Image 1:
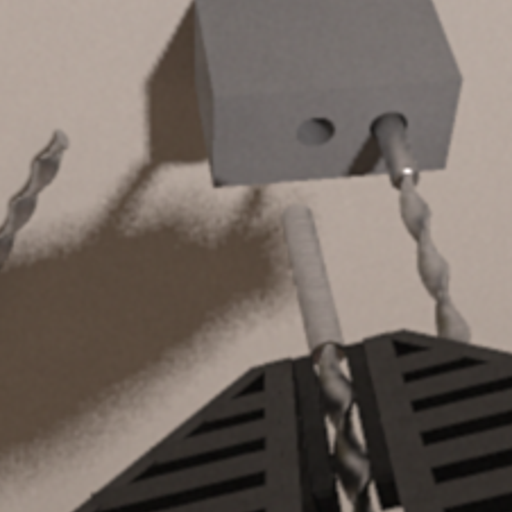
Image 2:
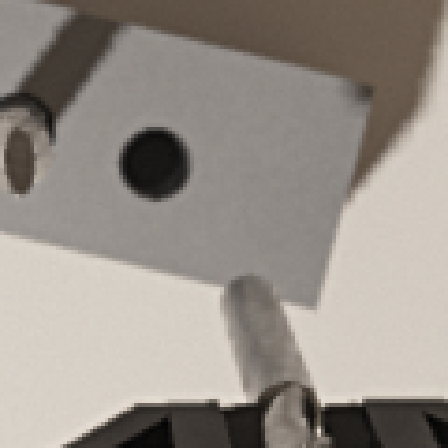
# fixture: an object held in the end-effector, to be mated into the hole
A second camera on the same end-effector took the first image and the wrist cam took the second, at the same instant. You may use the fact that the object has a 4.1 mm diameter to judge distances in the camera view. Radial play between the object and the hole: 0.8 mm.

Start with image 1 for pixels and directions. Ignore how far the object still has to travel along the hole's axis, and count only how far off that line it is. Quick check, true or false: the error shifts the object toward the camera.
True
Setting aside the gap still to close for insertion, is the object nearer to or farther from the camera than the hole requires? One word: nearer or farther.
nearer
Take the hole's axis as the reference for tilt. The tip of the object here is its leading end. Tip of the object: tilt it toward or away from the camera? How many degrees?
Toward, 8°
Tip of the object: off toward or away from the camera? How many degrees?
Away, 8°
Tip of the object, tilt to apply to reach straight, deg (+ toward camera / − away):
8°
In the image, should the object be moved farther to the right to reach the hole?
Yes
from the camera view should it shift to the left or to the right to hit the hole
to the right
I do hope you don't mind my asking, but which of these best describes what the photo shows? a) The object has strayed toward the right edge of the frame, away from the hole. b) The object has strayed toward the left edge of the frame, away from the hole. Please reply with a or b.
b
